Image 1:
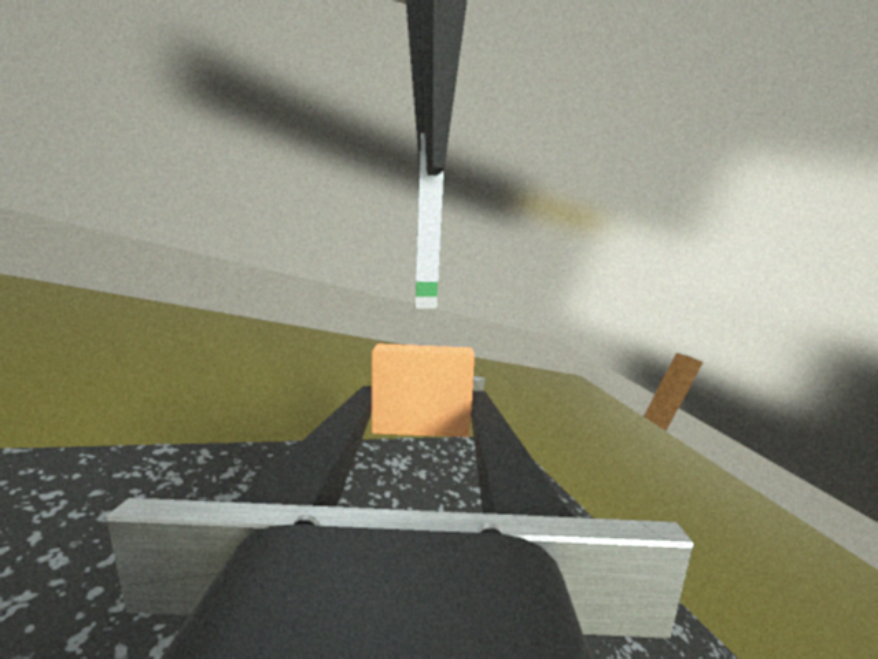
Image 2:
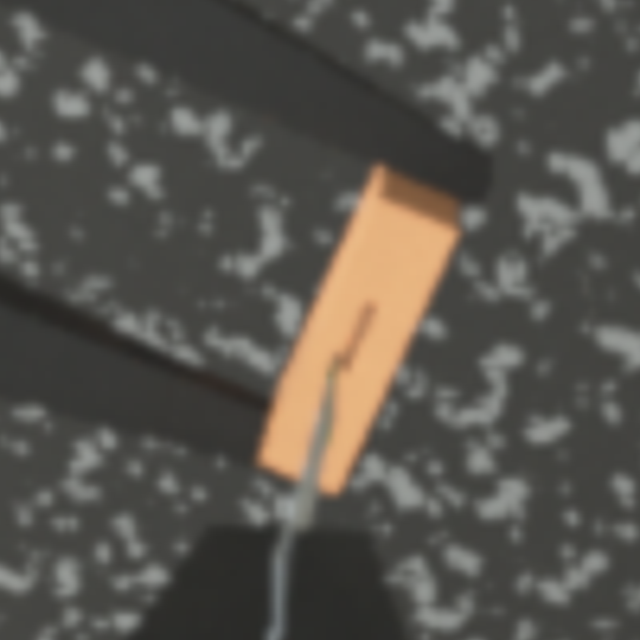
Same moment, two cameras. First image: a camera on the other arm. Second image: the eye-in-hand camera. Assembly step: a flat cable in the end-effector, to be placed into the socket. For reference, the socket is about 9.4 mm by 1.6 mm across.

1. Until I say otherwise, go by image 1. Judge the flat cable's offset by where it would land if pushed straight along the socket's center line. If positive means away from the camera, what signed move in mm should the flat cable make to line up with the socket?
+2 mm
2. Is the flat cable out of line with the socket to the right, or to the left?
right
